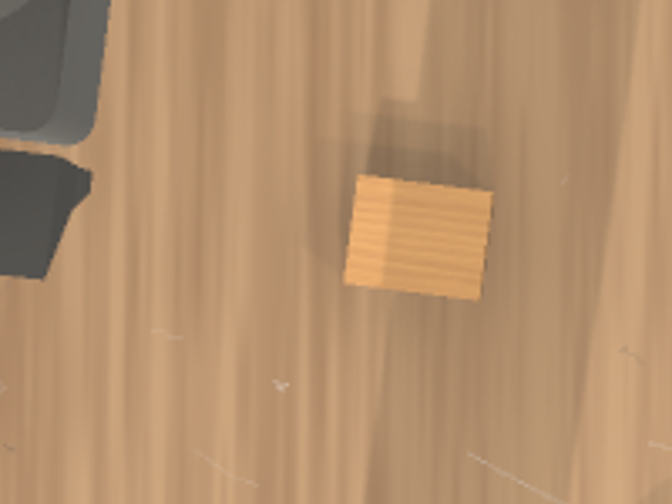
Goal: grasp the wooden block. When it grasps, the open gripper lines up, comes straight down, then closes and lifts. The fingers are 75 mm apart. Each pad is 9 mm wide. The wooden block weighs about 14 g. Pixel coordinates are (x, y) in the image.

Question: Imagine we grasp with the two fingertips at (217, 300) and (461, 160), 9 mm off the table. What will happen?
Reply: A finger catches its edge, and pushes it aside.
